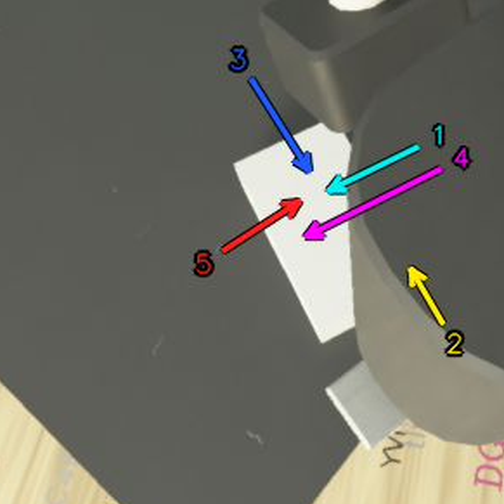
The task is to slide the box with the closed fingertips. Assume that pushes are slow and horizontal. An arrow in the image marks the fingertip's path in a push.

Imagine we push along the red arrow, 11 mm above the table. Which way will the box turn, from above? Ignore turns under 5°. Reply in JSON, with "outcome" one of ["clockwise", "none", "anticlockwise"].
{"outcome": "clockwise"}
